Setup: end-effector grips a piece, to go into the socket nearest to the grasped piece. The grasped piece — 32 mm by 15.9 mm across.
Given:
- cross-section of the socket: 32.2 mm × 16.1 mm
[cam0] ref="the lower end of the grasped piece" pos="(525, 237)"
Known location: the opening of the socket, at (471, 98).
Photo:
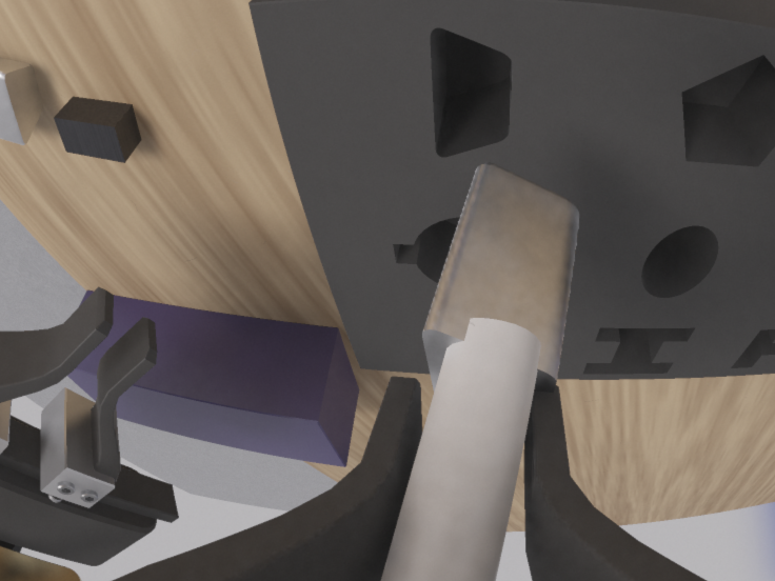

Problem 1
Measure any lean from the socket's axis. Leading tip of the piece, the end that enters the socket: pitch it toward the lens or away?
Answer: Away
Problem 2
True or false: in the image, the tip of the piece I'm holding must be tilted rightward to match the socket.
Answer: False
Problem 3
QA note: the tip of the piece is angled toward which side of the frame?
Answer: Right
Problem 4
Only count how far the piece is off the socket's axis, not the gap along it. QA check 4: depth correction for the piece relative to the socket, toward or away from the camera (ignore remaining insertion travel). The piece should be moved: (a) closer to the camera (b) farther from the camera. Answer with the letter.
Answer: a
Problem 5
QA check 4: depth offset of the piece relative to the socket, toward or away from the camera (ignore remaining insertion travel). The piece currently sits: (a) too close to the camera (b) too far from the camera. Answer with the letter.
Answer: b
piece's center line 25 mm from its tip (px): (495, 375)
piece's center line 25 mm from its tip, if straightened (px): (526, 376)
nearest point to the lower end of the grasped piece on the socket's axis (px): (458, 217)
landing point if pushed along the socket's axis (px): (523, 117)
